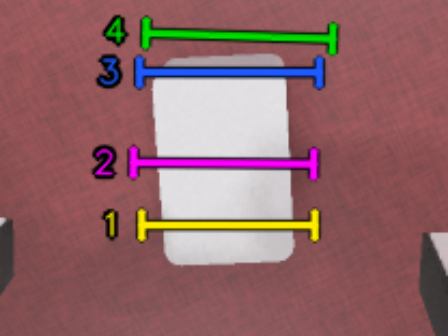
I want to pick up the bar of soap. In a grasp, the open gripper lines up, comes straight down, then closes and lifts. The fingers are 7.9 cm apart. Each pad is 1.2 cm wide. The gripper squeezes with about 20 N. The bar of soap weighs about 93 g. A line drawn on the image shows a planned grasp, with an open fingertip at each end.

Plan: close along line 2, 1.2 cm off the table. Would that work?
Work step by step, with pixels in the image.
Open fingertips: (133, 162) and (313, 164)
Way in: clear.
The fingers overlap it by 1.3 cm from their tips.
Width at the pads: 5.5 cm
Once gripped, the pads press on it head-on.
Weight: about 93 g
Center of mass: (226, 157), 0.3 cm horizontally from the middle of where it's gripped
The pads can hold that.
Answer: Yes
